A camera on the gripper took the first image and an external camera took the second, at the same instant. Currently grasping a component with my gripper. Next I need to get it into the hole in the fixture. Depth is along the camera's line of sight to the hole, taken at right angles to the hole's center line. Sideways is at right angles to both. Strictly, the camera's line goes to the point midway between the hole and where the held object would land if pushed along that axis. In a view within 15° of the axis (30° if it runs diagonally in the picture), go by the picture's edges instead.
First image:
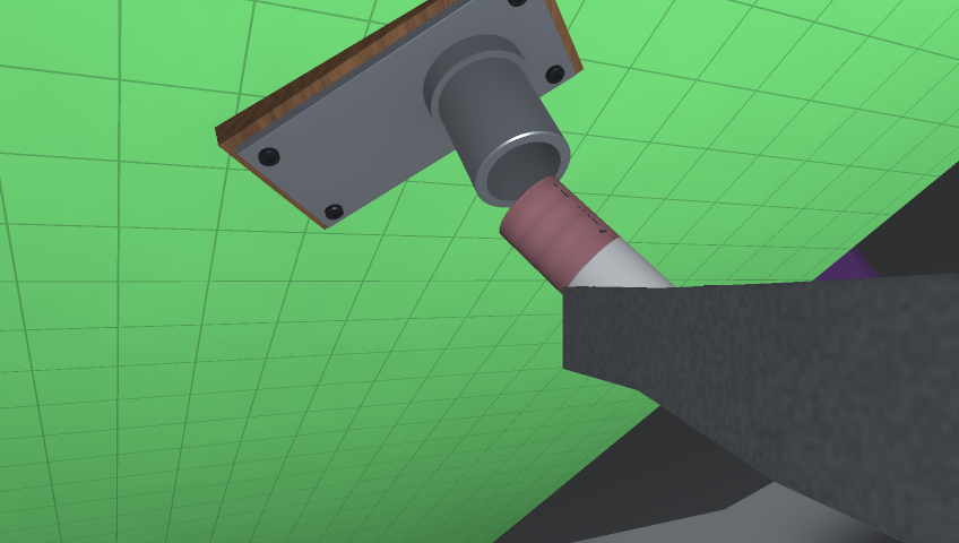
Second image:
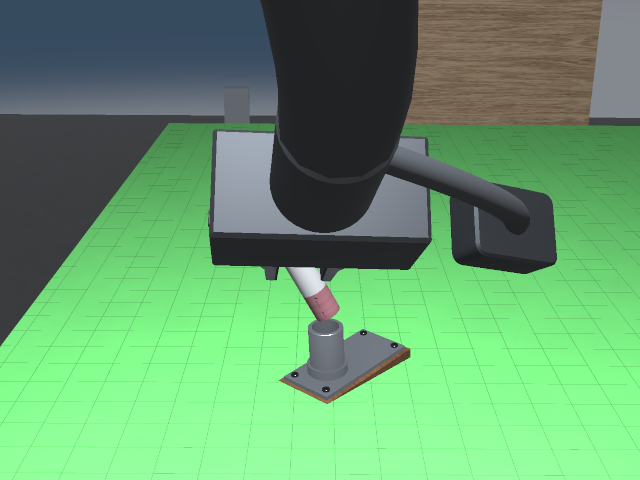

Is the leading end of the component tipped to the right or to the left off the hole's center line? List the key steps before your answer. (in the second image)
Leading end at [328, 313]
30 mm back along its center line: [307, 278]
If it were straight, that would be at [326, 274]
The difference has a component of 18.9 px to the left
At about 1.47 px/mm, that's 18.9 / 1.47 = 12.9 mm
Its tail end leans asin(12.9 / 30) = 25° that way, so its leading end points to the right
Answer: Right
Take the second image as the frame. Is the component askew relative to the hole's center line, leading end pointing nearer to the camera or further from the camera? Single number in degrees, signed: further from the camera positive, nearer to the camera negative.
-1
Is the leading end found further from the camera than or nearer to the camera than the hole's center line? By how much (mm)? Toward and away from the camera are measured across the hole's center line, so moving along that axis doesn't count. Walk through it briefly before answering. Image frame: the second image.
The second image: leading end at [328, 313], hole at [325, 326]
The first image: leading end at [526, 205], hole at [523, 172]
Let g be the gap along the axis, d the offset away from the second image's camera, and s the offset to the right in the second image
s ≈ 2.4 mm
In the second image it looks 8.9 mm out along the axis: 0.87 g + 0.49 d = 8.9
In the first image it looks -3.1 mm across the axis (right is positive): -0.69 d - 0.72 s = -3.1
Solving: g = 9.1 mm, d = 2.0 mm
Answer: Further, 2.0 mm
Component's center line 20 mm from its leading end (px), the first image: [588, 263]
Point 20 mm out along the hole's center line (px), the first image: [557, 234]
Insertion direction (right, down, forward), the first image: [-0.34, -0.77, 0.54]
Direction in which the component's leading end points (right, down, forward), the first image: [-0.68, -0.68, 0.28]
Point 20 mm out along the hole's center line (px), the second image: [324, 300]
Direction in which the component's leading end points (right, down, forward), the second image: [0.47, 0.81, 0.34]
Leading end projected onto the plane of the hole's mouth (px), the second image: [328, 324]
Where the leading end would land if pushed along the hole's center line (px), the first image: [512, 178]
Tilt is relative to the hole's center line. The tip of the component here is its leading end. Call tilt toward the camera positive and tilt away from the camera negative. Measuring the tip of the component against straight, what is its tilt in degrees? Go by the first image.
+18°
